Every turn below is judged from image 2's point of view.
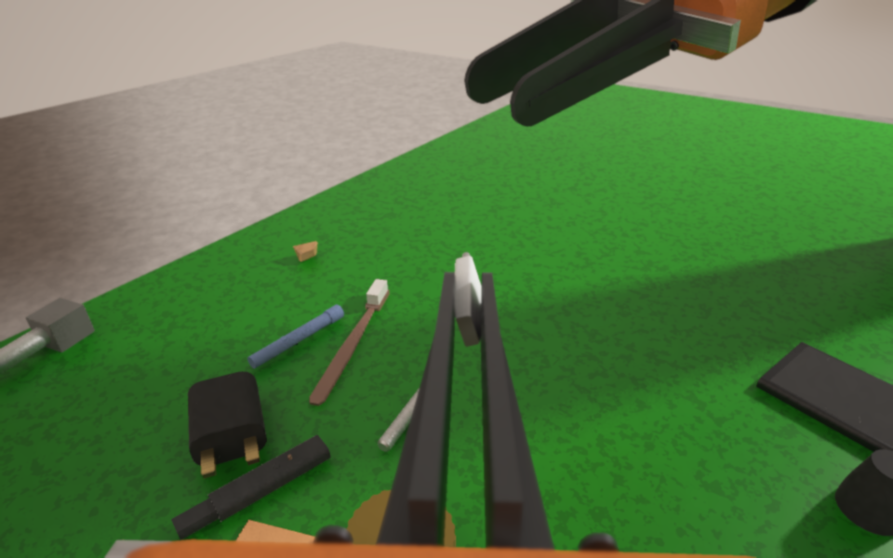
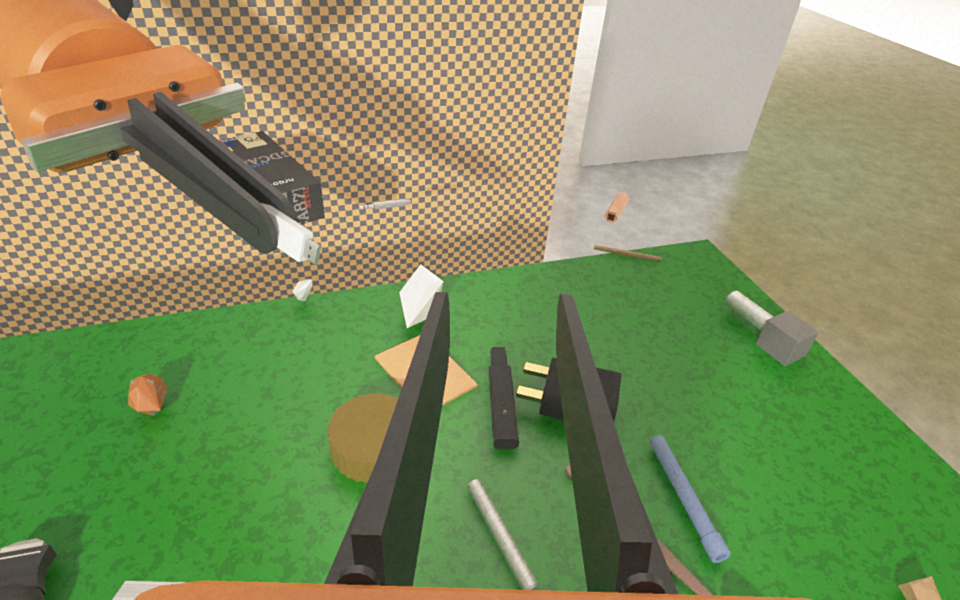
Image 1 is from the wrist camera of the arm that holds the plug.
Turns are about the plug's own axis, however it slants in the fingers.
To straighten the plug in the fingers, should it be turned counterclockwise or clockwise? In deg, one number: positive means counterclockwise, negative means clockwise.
16
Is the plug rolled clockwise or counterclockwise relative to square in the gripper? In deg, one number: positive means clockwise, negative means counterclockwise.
16
